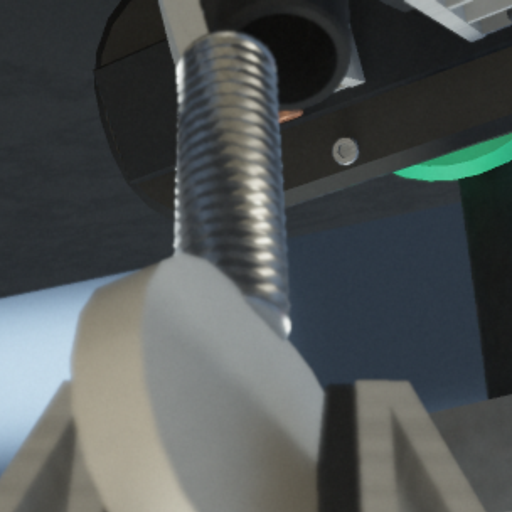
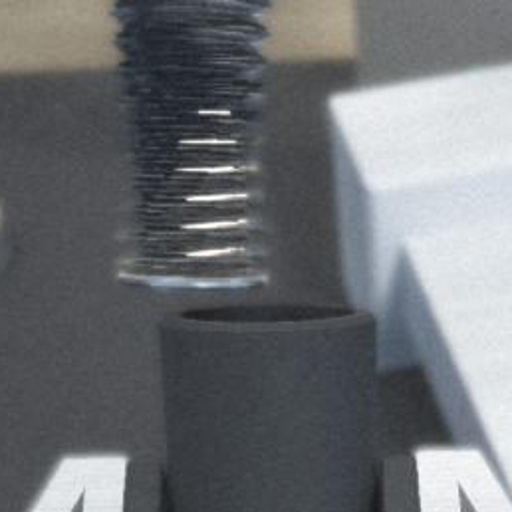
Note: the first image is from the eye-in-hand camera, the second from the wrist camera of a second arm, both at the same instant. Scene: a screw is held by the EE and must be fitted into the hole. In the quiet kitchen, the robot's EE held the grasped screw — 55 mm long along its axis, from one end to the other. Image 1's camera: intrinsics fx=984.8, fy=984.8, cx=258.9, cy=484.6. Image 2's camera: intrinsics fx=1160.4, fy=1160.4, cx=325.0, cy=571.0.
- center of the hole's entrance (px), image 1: [282, 61]
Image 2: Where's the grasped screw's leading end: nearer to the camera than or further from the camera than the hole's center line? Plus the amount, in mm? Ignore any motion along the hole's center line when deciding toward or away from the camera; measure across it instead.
2.9 mm further
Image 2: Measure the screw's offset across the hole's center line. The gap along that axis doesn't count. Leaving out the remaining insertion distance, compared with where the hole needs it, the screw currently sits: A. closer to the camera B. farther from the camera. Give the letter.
B
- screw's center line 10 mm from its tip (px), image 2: [191, 117]
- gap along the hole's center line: 1.6 mm
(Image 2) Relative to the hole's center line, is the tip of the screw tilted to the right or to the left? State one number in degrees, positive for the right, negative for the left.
-2
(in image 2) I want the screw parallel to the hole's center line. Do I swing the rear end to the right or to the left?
left
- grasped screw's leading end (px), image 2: [193, 285]
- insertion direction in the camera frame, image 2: [0.02, 0.95, 0.31]
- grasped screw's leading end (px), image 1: [226, 70]
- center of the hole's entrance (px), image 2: [267, 312]
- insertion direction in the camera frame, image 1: [0.01, -0.90, 0.44]
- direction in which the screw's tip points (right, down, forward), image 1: [-0.03, -0.89, 0.45]
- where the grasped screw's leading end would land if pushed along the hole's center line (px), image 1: [227, 59]
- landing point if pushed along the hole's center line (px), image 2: [194, 310]
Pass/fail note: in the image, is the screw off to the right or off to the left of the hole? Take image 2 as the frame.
Off to the left
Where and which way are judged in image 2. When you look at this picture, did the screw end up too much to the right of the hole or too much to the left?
left
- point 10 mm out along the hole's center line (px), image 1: [282, 136]
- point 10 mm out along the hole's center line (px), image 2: [262, 141]
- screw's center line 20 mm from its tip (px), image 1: [230, 227]
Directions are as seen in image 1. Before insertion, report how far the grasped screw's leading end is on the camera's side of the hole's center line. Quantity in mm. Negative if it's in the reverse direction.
+0.1
